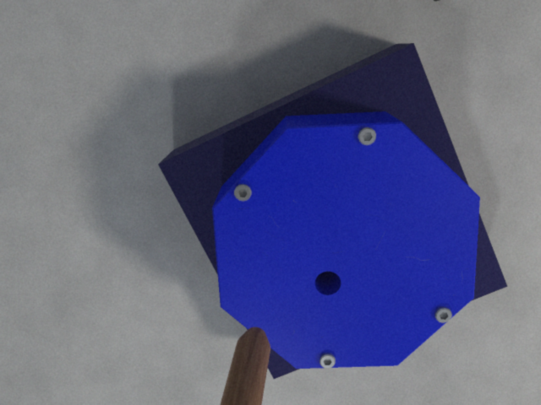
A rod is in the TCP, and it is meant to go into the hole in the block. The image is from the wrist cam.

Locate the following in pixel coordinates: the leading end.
(255, 336)
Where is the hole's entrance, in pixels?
(327, 283)
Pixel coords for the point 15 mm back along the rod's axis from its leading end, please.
(249, 367)
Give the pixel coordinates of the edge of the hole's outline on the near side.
(327, 271)
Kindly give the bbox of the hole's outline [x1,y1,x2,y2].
[314, 271, 341, 295]
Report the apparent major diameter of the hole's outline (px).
26
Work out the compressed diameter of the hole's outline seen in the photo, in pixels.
24
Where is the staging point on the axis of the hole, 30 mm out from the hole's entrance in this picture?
(335, 322)
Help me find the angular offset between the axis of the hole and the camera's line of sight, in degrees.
25
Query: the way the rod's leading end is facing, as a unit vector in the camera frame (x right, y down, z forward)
[0.09, -0.31, 0.95]
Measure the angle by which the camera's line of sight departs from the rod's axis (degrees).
33
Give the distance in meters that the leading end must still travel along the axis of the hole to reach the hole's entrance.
0.049 m
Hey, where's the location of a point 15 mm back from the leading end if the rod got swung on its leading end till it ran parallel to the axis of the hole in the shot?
(253, 365)
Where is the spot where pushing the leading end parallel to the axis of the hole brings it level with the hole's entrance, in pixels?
(262, 268)
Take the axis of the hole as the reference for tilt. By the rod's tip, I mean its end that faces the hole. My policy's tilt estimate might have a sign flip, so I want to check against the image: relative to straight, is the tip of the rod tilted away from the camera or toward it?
The tip is tilted toward the camera.
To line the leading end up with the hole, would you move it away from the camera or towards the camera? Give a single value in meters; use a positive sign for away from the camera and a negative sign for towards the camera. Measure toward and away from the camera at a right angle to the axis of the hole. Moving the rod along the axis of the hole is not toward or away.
0.007
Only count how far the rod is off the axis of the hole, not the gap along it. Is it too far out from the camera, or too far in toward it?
Too far in toward the camera, 7 mm.
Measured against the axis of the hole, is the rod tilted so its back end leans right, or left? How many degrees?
4° left
